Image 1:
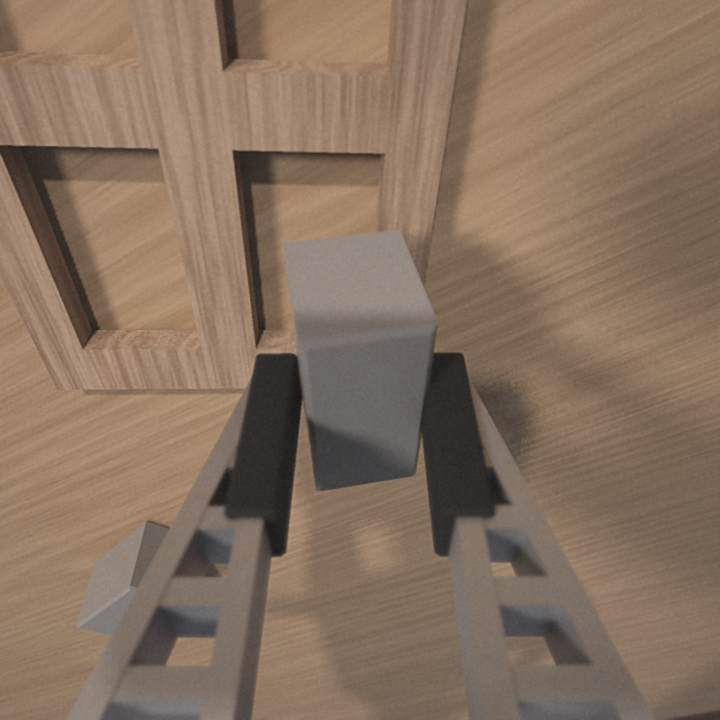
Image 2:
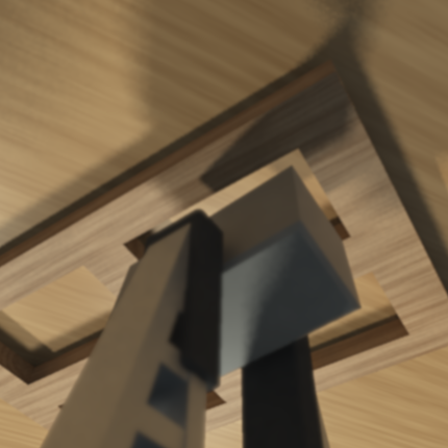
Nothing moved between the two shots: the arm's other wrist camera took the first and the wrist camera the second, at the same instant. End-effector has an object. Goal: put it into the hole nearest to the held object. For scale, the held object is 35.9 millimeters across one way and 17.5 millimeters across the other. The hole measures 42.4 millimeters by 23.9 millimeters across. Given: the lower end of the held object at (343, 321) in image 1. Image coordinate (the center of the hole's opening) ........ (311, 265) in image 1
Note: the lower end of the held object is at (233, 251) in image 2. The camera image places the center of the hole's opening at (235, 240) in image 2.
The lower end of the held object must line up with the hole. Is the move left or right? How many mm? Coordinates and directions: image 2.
0 mm
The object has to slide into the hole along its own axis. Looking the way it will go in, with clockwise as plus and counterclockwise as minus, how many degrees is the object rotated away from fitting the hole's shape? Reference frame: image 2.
-3°
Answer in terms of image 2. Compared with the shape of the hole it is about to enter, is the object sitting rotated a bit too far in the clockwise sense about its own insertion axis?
No
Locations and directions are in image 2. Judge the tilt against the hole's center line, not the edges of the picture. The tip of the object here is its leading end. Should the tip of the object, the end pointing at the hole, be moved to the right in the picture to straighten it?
No
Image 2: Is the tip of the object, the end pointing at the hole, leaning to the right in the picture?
Yes
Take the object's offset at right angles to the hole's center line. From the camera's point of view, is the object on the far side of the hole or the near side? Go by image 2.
The near side
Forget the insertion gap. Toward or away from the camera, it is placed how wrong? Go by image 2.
Too much toward the camera
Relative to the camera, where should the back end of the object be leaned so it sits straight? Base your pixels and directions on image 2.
Away from the camera
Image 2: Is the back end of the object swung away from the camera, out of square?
No
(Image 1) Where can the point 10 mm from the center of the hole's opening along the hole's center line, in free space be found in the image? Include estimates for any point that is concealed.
(310, 298)
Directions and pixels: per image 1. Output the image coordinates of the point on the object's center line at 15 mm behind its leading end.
(359, 386)
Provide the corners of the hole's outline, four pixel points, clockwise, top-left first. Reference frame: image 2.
(122, 244), (298, 148), (351, 236), (187, 312)
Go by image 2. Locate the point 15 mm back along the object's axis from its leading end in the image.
(230, 297)
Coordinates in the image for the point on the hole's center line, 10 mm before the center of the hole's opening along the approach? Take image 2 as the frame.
(235, 270)
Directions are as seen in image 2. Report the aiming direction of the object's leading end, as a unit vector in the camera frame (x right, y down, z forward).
[0.04, -0.53, 0.85]
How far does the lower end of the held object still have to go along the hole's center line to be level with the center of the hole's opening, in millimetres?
12 mm
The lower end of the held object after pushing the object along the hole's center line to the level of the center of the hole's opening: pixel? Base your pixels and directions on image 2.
(234, 215)
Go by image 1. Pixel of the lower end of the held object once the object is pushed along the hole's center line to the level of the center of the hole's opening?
(342, 279)
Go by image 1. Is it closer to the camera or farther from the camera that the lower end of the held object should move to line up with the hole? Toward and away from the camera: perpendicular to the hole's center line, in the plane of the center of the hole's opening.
Closer
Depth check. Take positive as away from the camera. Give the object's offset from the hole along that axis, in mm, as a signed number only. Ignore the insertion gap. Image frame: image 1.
+3
